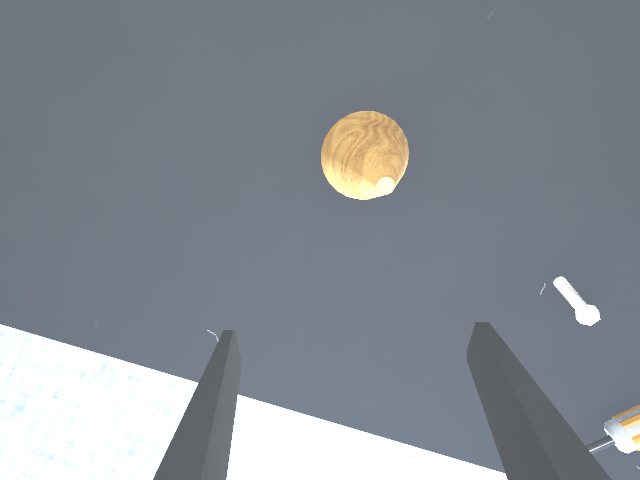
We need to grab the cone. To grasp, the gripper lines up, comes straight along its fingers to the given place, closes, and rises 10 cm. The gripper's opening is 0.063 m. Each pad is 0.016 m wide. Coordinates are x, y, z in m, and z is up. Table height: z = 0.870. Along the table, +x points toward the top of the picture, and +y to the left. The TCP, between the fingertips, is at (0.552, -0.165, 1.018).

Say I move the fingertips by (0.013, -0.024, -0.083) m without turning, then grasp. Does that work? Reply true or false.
false
